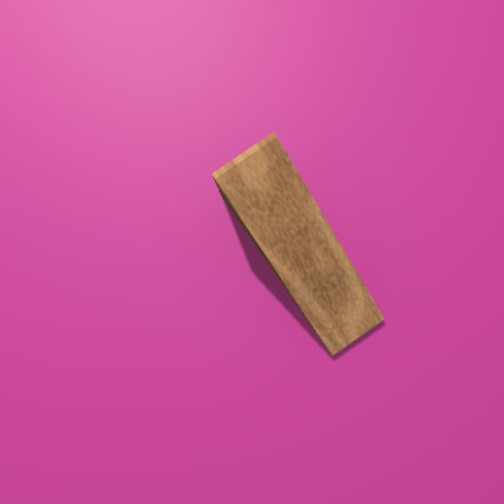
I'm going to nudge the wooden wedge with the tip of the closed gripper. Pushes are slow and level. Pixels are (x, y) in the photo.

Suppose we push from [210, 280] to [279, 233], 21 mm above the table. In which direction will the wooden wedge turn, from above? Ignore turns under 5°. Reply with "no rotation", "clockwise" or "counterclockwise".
no rotation
